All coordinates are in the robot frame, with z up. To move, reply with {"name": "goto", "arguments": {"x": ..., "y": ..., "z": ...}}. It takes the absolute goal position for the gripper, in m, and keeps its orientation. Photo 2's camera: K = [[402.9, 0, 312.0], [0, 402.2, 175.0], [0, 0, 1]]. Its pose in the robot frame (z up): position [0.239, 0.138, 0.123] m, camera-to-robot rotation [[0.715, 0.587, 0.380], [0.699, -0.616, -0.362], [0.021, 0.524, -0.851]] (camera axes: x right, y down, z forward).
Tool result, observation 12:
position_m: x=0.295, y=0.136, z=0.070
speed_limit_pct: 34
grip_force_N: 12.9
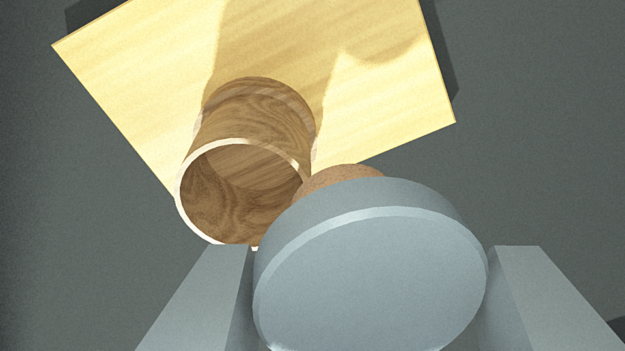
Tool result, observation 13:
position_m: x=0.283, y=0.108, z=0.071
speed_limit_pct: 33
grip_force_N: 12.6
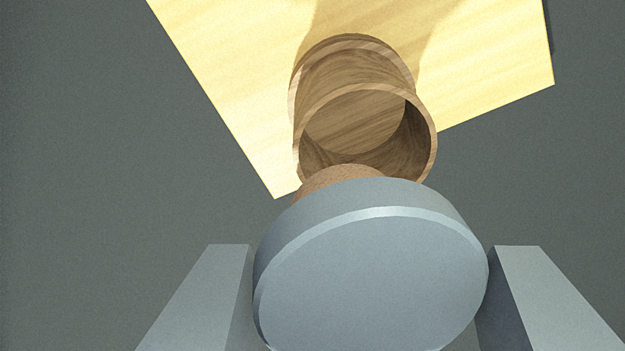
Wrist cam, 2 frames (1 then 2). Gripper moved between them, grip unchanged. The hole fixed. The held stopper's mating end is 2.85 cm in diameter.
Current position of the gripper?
x=0.283, y=0.108, z=0.071

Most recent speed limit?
33%
